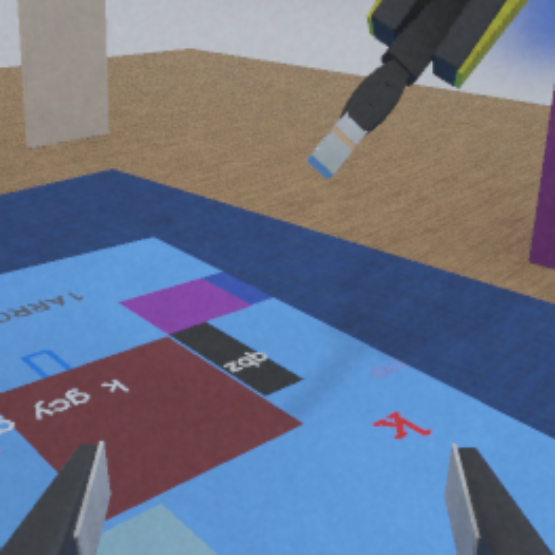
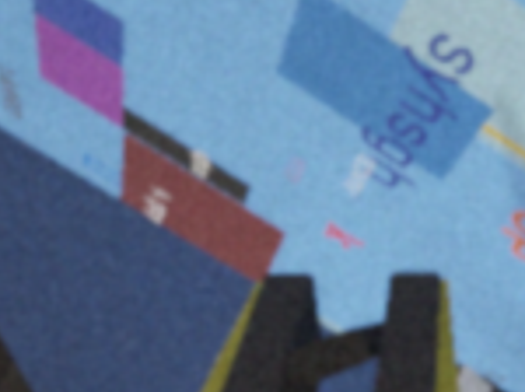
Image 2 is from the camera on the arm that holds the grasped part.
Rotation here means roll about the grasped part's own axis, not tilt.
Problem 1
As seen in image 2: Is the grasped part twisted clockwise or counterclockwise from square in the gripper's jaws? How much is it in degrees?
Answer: Counterclockwise, 20°
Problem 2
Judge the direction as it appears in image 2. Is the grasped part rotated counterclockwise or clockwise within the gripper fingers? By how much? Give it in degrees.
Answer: Counterclockwise, 20°
